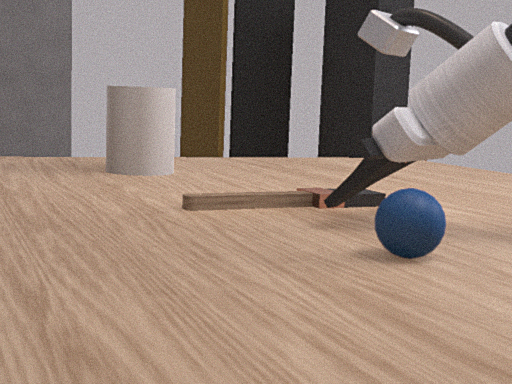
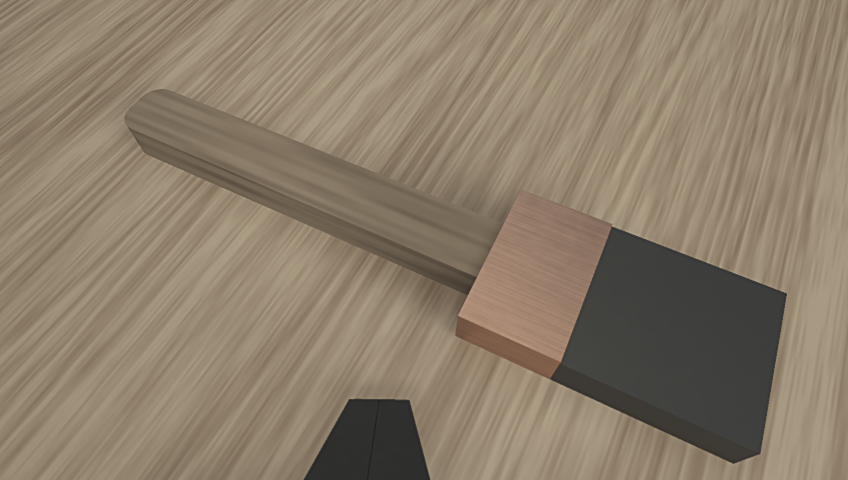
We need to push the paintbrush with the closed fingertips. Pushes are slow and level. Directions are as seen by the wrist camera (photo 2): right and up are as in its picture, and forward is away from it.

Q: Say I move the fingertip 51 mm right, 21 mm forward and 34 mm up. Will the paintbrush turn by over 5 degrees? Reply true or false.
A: true

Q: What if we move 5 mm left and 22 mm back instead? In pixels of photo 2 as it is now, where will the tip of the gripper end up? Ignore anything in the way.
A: (345, 447)

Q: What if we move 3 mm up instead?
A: (379, 398)
